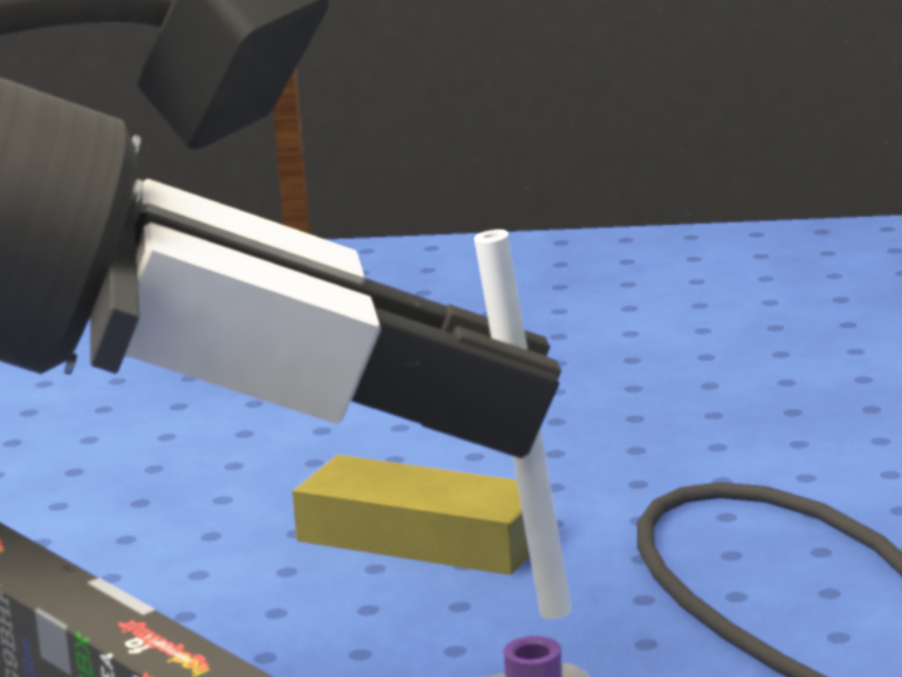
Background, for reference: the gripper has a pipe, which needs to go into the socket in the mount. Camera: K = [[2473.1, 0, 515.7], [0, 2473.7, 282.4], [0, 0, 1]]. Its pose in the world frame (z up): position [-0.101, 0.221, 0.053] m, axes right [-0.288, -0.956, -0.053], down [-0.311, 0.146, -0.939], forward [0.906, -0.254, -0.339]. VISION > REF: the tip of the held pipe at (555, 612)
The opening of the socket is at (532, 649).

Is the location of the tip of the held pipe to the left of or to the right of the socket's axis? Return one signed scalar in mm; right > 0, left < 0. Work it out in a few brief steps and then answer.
Tip at (555, 612), socket at (532, 649)
Gap along the axis ≈ 8.7 mm
Pushed straight in, it lands at (557, 645)
Its miss has a component of 25.8 px right
Scale that way ≈ 4.25 px/mm
Offset = 25.8 / 4.25 = 6.1 mm
So: 6.1
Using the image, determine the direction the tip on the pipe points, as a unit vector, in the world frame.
[-0.09, -0.09, -0.99]
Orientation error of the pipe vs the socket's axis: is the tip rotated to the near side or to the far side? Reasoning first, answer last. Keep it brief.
If it were straight, the pipe would be seen about 63° from end-on
It's seen about 66° from end-on
Its top leans 66 - 63 = 3° to the far side, so its tip points to the near side
So: near side
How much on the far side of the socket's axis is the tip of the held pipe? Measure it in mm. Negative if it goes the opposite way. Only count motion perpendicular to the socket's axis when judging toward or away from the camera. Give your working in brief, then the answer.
Tip at (555, 612), socket at (532, 649)
Gap along the axis ≈ 8.7 mm
Pushed straight in, it lands at (557, 645)
Its miss has a component of 2.9 px to the far side
Scale that way ≈ 2.03 px/mm
Offset = 2.9 / 2.03 = 1.4 mm
So: 1.4
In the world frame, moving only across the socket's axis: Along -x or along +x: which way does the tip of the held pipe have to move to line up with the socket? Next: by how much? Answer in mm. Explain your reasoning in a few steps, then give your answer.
Move right ≈ -6.1 mm, along [-0.27, -0.96, 0.00]
Move to the far side ≈ -1.4 mm, along [0.96, -0.27, 0.00]
x: -6.1 × -0.27 + -1.4 × 0.96 = 0.3 mm
So: +x, 0.3 mm
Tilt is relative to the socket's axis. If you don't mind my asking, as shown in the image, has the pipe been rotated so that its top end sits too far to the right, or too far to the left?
Its top end sits 6° too far to the left.
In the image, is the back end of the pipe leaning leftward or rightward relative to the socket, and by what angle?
Leftward, 6°
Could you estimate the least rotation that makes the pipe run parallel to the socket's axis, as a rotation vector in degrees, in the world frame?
[5, -5, 0]
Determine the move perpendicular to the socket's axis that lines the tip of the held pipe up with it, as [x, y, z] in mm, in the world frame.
[0.3, 6.2, 0.0]
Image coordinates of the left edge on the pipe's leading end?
(540, 614)
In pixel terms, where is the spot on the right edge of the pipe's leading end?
(571, 609)
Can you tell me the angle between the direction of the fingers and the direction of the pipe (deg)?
59 deg
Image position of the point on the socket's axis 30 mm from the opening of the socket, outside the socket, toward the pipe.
(525, 534)
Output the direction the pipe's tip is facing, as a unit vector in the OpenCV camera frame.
[0.16, 0.95, 0.28]
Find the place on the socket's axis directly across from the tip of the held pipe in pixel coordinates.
(530, 616)
